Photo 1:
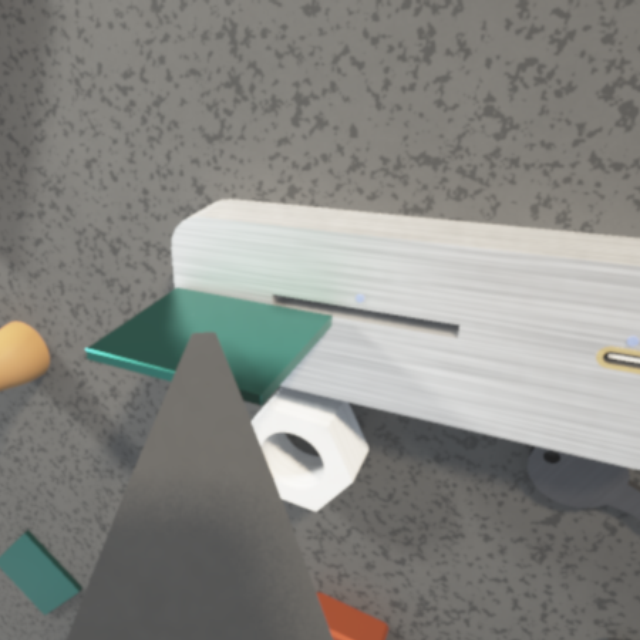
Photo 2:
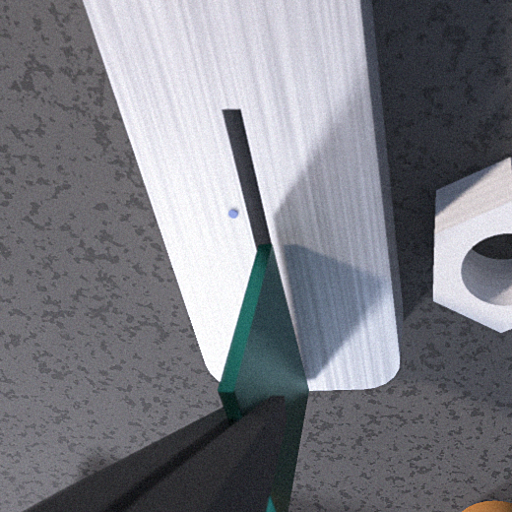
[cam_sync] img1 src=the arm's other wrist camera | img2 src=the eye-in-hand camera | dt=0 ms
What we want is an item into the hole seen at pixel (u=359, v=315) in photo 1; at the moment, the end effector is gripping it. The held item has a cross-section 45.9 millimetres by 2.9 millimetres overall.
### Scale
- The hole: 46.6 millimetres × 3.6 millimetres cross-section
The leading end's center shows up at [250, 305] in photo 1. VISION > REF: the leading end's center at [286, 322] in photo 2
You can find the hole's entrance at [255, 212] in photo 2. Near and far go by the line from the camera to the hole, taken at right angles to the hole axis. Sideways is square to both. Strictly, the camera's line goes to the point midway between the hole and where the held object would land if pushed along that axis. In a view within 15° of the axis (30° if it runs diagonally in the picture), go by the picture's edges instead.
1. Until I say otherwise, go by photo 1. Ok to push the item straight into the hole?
No. Shift the item 22.2 mm right and 18.3 mm closer to the camera. Then slide it straight in.
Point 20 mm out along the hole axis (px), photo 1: [332, 351]
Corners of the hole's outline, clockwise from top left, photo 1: [272, 293], [459, 324], [457, 338], [272, 306]
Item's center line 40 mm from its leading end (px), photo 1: [167, 375]
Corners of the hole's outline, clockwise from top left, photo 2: [221, 109], [240, 108], [284, 299], [268, 299]
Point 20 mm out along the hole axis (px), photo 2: [235, 274]
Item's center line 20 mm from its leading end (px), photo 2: [271, 390]
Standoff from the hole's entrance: 1.9 mm
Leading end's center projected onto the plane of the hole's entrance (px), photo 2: [287, 317]
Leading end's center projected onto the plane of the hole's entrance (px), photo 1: [253, 302]

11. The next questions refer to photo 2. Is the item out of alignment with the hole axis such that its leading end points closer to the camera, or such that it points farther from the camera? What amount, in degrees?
Closer, 2 degrees
